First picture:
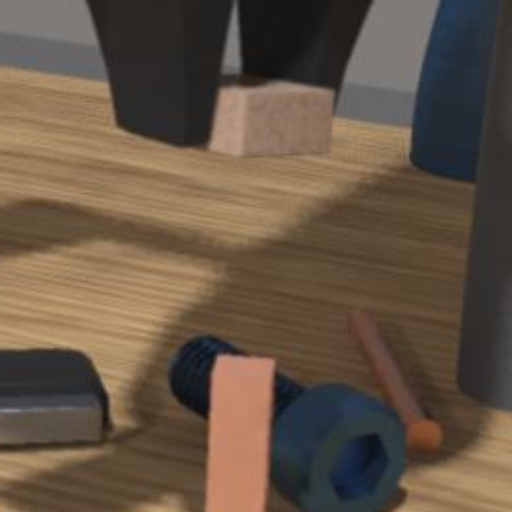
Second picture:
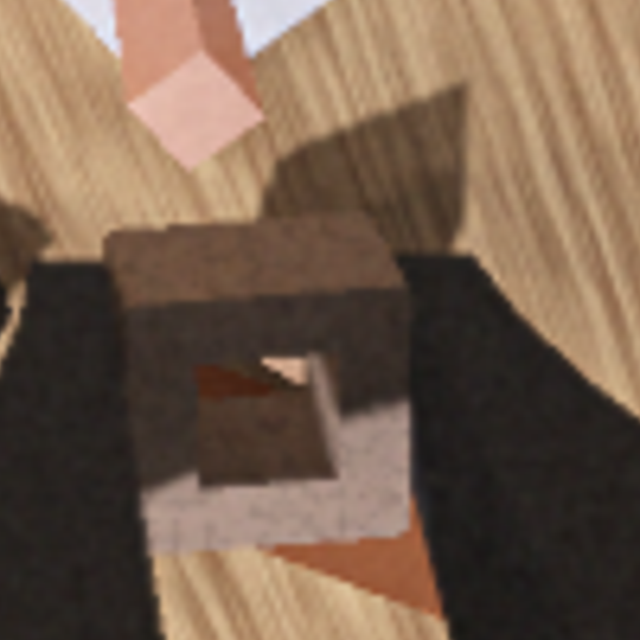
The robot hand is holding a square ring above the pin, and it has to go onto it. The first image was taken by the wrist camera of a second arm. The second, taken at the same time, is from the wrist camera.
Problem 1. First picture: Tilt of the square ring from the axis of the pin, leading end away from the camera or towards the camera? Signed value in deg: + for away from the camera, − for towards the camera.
-6
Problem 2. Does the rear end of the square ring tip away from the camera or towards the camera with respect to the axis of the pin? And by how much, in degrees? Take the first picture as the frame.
6 degrees away
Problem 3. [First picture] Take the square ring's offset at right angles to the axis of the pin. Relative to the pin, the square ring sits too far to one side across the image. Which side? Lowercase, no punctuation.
left
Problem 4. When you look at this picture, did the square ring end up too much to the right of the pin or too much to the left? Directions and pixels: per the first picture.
left
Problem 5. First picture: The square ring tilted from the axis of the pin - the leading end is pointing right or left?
left
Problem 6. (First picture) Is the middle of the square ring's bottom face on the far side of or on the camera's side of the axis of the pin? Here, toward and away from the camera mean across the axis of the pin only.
far side
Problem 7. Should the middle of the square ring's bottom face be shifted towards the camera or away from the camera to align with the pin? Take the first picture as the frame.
towards
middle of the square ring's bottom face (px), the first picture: (236, 145)
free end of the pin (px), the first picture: (244, 366)
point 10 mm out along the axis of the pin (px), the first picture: (247, 300)
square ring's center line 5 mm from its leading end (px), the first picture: (238, 109)
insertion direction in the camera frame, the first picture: [-0.07, 0.90, 0.43]
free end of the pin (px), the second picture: (196, 111)
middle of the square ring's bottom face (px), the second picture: (237, 338)
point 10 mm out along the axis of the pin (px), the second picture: (211, 181)
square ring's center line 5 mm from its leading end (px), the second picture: (255, 386)
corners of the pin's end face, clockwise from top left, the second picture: (127, 105), (203, 50), (265, 117), (188, 171)
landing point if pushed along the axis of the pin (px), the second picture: (184, 83)
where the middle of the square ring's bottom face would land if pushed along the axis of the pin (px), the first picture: (225, 362)
